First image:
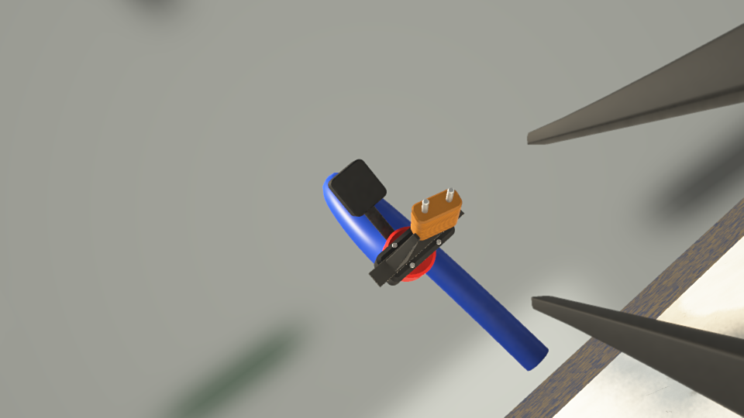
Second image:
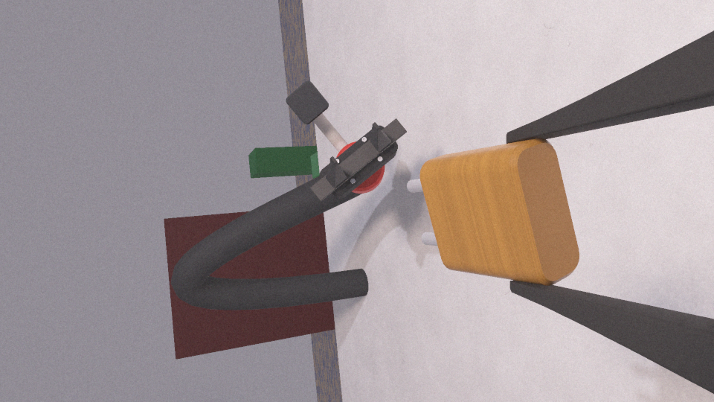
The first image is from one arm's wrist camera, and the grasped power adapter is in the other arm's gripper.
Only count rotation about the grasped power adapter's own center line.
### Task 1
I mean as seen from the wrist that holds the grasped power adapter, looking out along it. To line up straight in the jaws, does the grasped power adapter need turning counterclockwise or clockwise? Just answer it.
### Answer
clockwise

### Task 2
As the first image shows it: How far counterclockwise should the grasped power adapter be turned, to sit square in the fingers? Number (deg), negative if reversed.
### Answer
16

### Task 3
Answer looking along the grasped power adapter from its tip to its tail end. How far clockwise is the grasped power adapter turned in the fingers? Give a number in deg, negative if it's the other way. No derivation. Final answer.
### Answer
16

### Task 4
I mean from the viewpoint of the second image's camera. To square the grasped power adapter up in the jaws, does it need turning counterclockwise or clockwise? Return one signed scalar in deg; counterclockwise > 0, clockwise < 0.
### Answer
-16
